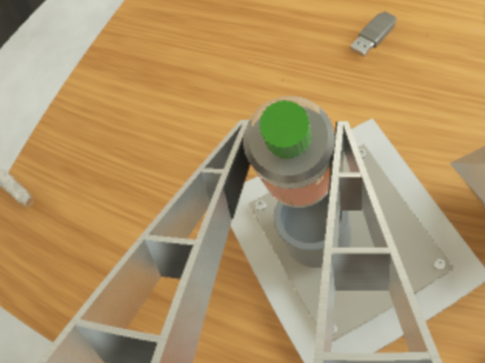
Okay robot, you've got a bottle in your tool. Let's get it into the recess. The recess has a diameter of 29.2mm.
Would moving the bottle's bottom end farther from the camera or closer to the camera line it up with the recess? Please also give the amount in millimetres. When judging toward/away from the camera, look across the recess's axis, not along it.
farther, 0.4 mm
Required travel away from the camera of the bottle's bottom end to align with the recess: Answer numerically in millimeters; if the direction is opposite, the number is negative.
0.4
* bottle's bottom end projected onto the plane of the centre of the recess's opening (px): [311, 214]
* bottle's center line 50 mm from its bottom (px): [287, 134]
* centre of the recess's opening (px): [310, 214]
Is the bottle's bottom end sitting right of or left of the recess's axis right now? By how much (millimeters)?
right, 0.2 mm
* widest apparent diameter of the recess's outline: 61 px
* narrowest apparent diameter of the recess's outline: 56 px
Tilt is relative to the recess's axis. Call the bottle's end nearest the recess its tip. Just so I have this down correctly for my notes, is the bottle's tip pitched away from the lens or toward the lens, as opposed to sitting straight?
Away
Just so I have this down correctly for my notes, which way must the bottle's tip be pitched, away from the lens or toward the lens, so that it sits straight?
Toward
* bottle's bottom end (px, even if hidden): [299, 173]
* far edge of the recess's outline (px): [303, 187]
